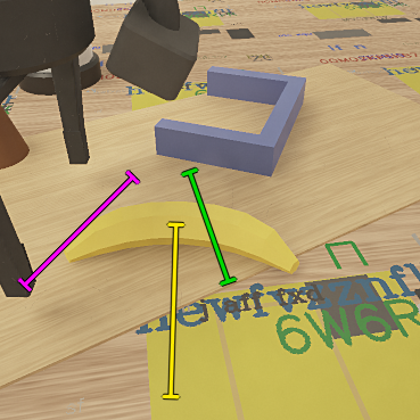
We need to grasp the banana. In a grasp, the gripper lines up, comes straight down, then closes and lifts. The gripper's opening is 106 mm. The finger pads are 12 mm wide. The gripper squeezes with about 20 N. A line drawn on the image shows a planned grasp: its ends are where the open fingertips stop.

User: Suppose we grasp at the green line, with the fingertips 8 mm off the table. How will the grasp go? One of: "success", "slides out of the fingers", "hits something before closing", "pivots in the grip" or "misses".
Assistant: success
